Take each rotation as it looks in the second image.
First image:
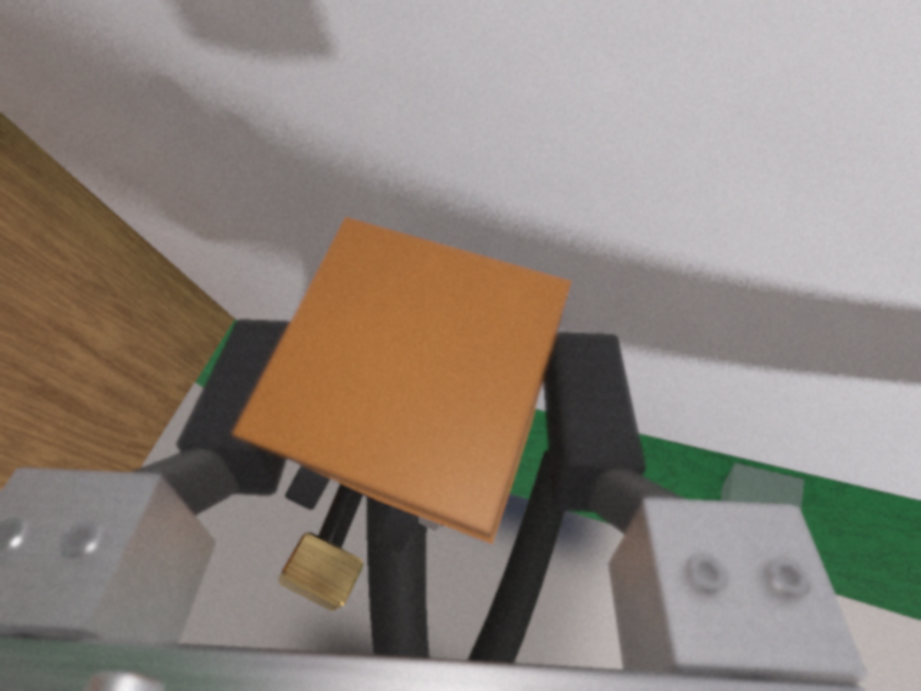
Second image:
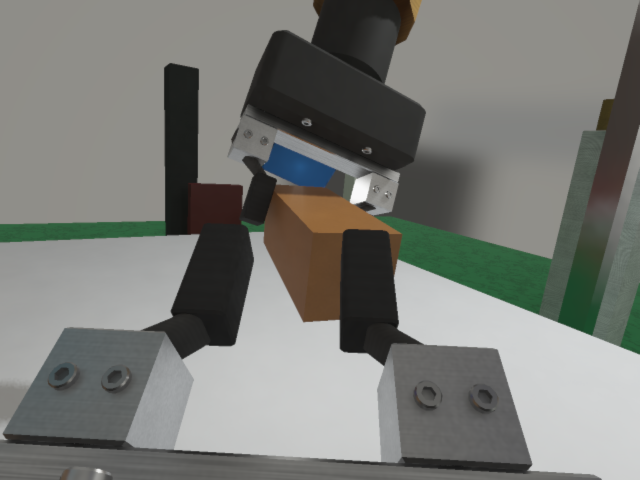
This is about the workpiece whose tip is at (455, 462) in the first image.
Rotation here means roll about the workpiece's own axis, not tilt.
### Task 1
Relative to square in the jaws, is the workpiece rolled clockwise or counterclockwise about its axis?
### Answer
counterclockwise
